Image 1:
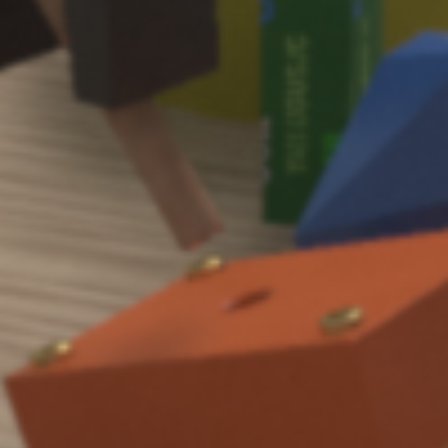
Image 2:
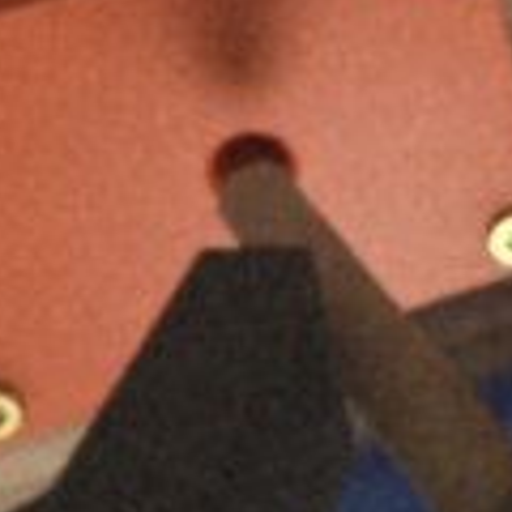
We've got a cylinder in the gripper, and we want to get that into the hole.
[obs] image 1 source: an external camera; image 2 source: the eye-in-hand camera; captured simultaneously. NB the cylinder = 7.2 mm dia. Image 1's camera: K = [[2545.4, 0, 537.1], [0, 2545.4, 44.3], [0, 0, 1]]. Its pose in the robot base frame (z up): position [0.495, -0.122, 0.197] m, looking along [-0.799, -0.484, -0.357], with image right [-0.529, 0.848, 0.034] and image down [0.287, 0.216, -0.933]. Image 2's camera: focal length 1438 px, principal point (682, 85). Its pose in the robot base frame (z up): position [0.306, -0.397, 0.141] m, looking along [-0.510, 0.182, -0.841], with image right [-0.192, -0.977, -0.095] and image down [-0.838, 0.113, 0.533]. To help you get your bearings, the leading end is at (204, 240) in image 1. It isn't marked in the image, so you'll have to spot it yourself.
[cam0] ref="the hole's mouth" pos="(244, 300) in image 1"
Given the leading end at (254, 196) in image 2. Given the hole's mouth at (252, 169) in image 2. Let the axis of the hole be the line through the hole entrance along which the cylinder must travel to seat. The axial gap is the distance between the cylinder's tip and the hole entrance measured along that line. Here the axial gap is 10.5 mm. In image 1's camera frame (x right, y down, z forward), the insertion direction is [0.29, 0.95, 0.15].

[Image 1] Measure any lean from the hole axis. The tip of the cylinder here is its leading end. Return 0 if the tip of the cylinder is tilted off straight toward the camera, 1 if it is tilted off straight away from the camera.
0
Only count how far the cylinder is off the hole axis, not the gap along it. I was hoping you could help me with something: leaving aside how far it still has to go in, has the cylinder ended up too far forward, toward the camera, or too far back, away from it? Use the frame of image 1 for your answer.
forward
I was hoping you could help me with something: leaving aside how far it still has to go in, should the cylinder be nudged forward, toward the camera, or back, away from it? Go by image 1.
back
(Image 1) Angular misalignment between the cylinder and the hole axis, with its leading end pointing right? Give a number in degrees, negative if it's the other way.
+11
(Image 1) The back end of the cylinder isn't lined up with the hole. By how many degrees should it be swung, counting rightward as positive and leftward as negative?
+11°
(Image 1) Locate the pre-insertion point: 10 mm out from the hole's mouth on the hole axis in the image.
(223, 235)
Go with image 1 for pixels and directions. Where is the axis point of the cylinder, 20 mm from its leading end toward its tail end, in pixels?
(135, 119)
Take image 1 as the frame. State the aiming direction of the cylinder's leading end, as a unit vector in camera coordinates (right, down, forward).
[0.50, 0.86, -0.05]
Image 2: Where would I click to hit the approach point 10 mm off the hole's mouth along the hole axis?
(255, 223)
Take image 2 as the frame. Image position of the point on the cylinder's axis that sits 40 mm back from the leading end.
(438, 430)
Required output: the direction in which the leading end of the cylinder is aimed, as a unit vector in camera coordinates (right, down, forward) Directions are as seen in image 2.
[-0.55, -0.36, 0.75]
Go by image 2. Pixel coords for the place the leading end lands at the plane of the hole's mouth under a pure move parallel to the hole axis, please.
(251, 141)
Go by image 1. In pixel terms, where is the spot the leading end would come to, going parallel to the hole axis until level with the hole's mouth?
(226, 308)
